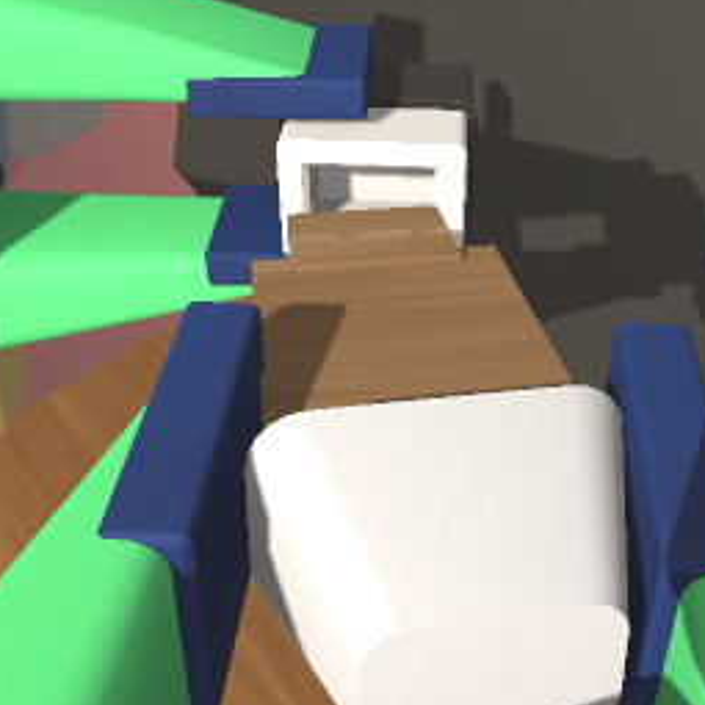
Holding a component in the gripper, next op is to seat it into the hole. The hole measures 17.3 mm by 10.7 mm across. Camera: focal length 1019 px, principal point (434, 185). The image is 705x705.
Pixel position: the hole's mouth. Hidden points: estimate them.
(372, 204)
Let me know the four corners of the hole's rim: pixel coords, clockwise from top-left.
(307, 168), (435, 172), (434, 238), (310, 234)
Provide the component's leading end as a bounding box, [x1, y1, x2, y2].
[290, 205, 432, 290]
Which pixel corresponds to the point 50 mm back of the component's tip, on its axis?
(460, 567)
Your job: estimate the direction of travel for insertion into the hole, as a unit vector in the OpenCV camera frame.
[0.03, -0.51, 0.86]
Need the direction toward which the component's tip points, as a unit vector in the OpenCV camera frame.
[-0.20, -0.38, 0.90]
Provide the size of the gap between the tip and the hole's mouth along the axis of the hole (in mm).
24.1 mm
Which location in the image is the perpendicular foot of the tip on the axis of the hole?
(354, 311)
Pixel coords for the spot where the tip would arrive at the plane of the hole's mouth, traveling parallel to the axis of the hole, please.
(379, 146)
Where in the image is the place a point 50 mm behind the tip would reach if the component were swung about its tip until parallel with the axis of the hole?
(296, 645)
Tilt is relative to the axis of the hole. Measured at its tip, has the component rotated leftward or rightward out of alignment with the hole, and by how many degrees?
Leftward, 12°
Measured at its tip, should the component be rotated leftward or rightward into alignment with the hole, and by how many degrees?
Rightward, 12°
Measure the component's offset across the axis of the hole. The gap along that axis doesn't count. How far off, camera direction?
9.1 mm too close to the camera.
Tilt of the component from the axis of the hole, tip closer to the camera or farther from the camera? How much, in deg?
farther, 10°
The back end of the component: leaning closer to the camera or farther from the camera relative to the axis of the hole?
closer
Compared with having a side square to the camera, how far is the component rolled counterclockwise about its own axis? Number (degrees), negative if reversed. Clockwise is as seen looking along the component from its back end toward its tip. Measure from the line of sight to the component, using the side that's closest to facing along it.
-15
